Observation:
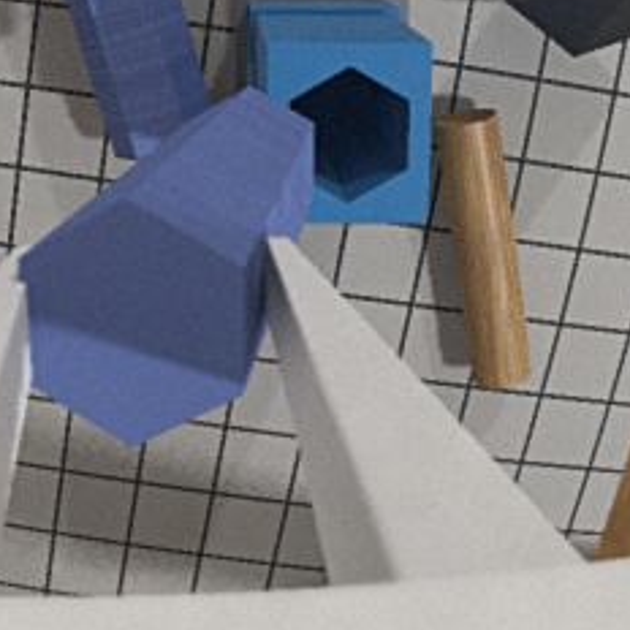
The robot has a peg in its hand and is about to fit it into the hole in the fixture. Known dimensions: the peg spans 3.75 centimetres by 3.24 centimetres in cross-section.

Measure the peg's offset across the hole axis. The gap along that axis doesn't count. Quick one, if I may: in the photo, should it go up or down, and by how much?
Up, 3 mm
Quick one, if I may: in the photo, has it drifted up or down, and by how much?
Down, 3 mm
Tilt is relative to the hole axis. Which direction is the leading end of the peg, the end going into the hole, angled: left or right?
right
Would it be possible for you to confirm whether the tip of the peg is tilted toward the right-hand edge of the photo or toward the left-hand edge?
It is tilted toward the right-hand edge.
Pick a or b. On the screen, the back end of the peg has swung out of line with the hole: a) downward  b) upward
b
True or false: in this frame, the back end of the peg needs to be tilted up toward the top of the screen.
False
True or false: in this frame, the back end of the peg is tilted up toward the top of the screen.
True
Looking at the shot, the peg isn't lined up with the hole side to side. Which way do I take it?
Right
